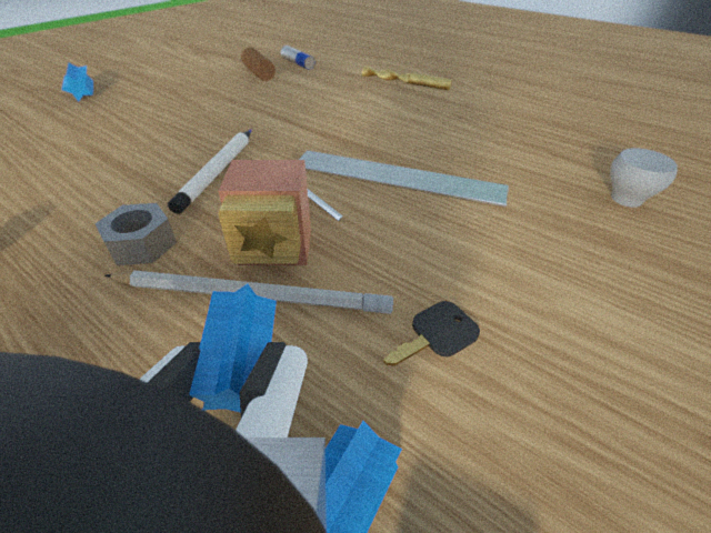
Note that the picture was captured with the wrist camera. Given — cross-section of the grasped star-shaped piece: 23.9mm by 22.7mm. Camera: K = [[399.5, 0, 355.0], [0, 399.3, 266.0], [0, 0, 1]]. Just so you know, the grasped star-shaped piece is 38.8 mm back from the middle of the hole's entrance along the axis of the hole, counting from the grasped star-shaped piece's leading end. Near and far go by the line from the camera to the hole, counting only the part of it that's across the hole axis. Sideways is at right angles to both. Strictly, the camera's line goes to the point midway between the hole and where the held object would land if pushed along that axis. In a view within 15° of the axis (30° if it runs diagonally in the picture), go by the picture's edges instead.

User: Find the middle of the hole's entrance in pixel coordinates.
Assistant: (260, 238)

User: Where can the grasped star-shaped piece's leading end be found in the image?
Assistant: (244, 301)

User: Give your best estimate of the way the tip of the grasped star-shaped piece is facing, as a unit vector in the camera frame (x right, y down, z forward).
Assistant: [-0.02, -0.79, 0.62]

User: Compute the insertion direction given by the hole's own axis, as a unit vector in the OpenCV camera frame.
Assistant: [-0.01, -0.68, 0.73]

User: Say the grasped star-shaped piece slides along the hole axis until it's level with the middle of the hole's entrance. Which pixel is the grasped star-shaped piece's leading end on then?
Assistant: (260, 238)

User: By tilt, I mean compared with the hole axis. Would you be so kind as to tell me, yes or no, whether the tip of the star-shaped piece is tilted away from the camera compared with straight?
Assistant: No

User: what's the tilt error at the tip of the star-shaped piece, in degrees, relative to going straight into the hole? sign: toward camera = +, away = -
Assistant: +8°

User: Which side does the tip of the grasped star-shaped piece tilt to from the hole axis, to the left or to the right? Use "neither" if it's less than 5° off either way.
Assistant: neither

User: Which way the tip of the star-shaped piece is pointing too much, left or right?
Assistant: It points too much to the left.
